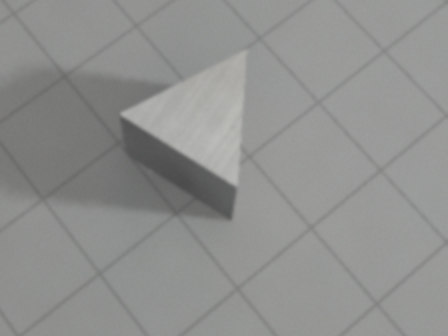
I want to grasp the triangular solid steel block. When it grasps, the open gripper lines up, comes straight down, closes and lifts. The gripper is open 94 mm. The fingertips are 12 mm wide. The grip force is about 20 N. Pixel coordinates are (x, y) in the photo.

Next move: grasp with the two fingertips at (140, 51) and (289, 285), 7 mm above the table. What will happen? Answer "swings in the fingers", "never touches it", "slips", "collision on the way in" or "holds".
holds
